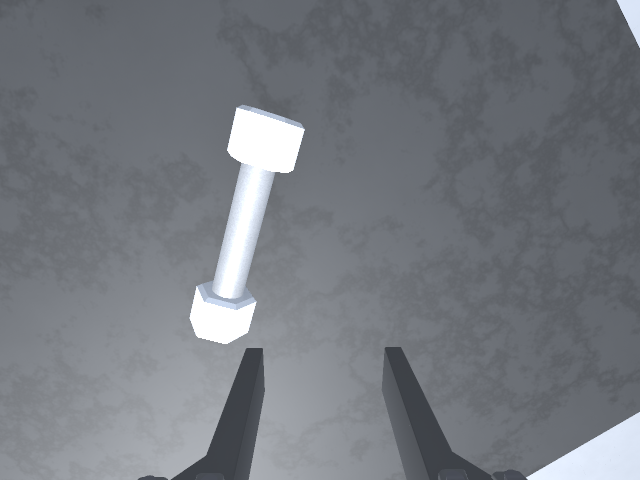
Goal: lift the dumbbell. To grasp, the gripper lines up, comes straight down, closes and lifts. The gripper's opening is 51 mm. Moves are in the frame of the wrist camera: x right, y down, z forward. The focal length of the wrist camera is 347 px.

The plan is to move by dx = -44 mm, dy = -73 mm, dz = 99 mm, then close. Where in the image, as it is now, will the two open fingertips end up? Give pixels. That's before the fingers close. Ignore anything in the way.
(224, 216) and (295, 216)

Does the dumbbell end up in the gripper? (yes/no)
no

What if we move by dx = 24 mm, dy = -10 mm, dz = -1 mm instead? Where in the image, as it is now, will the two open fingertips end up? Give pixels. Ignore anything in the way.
(321, 346) and (440, 346)

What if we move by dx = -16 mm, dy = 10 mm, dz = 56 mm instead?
(251, 351) and (338, 350)

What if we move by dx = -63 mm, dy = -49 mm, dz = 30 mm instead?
(151, 253) and (251, 253)

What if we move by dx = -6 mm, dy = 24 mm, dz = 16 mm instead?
(256, 409) and (363, 407)

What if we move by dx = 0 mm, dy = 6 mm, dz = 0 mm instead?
(263, 384) and (383, 383)

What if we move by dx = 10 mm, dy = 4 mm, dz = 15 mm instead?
(291, 366) and (399, 365)
